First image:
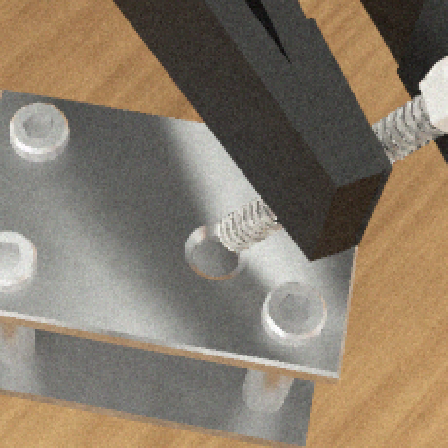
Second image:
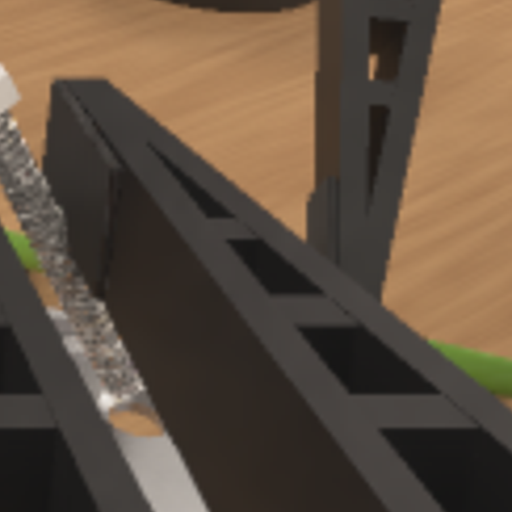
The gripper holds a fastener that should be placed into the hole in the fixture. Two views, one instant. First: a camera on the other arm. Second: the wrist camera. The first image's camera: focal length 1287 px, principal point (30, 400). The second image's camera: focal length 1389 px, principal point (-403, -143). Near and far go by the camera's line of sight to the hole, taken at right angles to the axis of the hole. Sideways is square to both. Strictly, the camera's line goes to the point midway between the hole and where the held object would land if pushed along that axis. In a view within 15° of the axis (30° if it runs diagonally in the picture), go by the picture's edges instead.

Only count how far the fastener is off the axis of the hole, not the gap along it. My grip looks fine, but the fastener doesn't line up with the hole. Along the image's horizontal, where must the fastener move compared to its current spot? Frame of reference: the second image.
To the right of it.
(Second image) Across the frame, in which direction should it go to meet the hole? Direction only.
right
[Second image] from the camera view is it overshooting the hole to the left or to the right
to the left
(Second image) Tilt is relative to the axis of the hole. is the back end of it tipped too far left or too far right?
left
